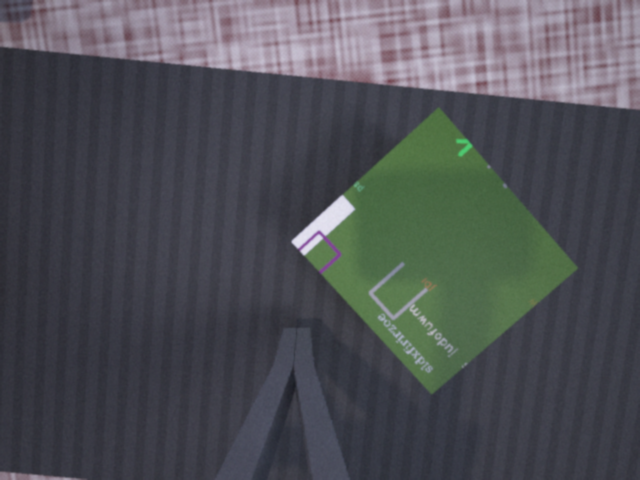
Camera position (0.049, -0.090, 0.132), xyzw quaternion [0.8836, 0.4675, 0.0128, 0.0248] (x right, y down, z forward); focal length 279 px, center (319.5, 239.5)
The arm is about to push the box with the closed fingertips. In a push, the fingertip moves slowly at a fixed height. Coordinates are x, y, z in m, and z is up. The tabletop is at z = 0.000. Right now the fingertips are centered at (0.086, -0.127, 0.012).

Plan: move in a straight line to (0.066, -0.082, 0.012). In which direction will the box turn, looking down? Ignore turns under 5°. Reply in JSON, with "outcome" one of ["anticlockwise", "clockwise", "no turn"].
{"outcome": "clockwise"}
